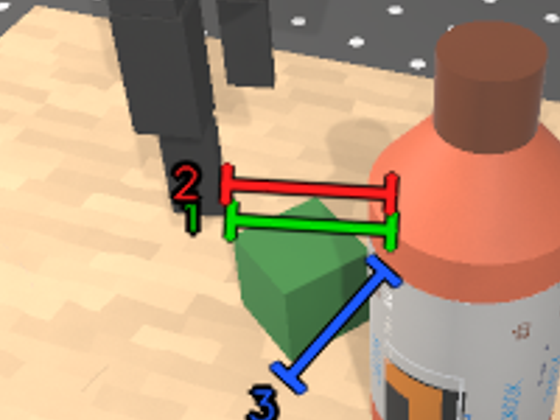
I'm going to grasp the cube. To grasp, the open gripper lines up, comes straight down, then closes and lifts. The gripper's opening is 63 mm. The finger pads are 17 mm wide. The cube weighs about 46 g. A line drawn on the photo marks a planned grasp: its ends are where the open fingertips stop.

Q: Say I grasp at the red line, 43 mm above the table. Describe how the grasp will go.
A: The fingers miss it, and close on air.
